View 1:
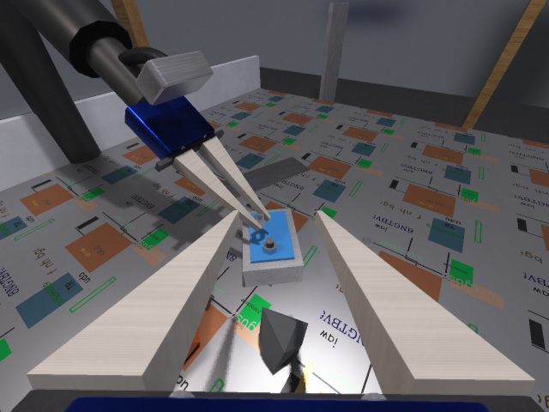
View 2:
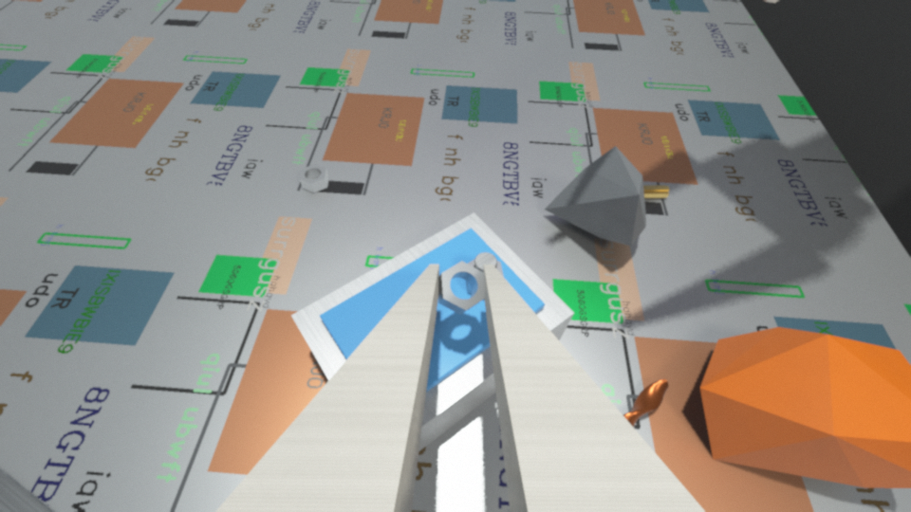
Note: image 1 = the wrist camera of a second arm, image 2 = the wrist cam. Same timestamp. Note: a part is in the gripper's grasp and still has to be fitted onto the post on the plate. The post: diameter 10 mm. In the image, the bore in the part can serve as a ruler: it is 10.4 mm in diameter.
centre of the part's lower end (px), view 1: (260, 222)
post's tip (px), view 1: (269, 240)
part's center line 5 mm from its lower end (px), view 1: (259, 220)
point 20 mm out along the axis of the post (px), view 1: (269, 229)
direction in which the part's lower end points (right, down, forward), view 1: [0.35, 0.66, 0.66]
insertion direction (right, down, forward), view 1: [0.01, 0.74, 0.67]
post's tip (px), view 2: (486, 261)
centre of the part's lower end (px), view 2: (458, 290)
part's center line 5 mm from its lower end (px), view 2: (461, 287)
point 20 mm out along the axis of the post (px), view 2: (490, 231)
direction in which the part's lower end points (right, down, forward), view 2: [-0.23, 0.32, 0.92]
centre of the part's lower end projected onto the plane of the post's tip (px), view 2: (457, 302)
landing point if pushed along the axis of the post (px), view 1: (261, 227)
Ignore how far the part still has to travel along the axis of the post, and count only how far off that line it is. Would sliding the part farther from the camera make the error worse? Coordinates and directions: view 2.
No
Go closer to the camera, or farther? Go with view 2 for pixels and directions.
Farther.
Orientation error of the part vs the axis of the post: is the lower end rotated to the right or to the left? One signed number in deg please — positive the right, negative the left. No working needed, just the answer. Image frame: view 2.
-14.1
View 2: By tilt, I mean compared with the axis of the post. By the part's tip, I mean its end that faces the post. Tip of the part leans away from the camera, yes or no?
Yes
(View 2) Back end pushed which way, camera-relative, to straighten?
Away from the camera.
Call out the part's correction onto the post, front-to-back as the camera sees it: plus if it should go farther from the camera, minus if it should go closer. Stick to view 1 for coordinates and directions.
-21.3 mm
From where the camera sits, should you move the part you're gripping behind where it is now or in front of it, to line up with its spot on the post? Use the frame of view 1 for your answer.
In front
